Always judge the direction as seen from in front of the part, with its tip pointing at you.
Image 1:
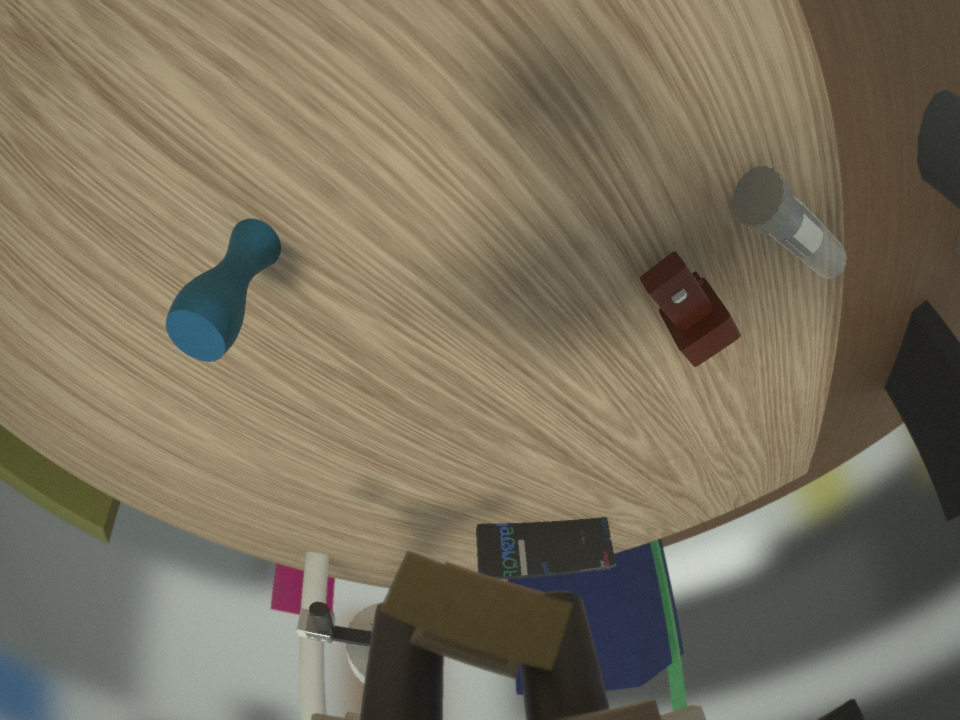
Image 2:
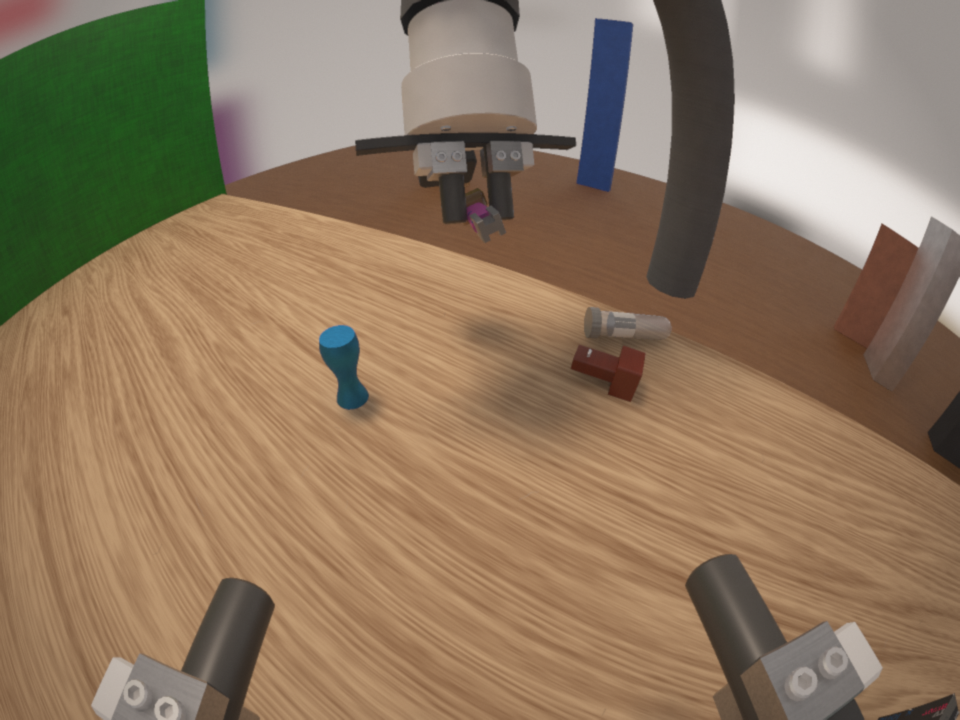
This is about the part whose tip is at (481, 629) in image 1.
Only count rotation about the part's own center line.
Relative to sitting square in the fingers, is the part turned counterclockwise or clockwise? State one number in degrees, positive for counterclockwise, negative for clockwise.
23

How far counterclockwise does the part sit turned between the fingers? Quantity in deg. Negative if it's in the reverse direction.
23

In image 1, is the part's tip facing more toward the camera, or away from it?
away
